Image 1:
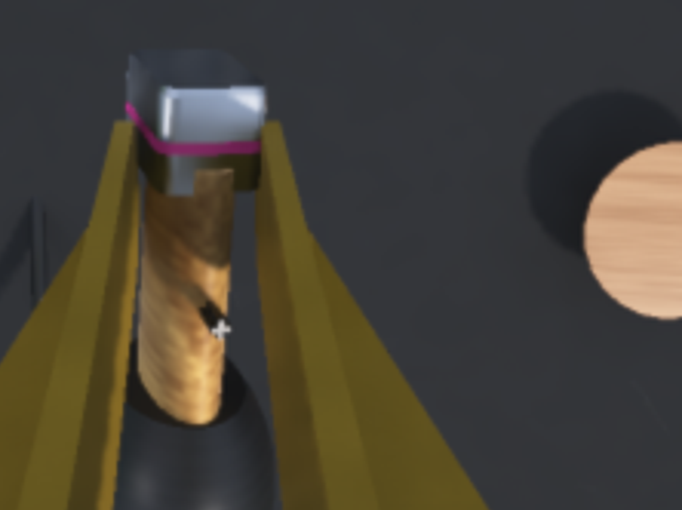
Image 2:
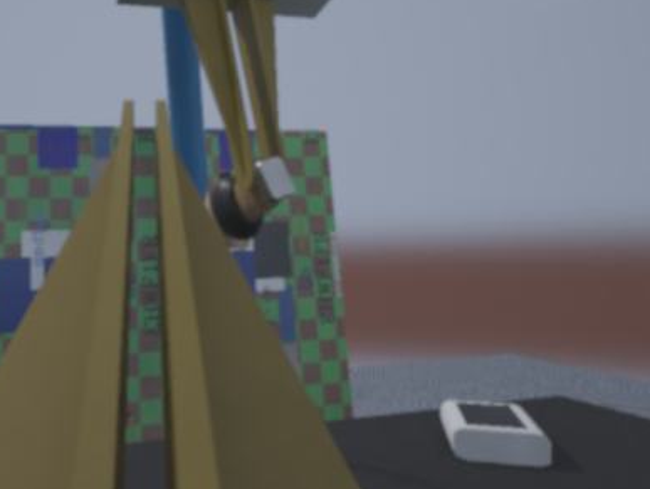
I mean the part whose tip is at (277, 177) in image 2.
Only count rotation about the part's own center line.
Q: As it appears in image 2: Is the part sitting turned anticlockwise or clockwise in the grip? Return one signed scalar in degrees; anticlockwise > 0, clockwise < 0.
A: 16
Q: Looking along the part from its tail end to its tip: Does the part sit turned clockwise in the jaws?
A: Yes
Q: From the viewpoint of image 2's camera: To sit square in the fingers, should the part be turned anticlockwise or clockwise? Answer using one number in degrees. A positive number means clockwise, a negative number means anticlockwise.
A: 16
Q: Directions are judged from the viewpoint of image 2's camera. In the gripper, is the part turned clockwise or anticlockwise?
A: Anticlockwise
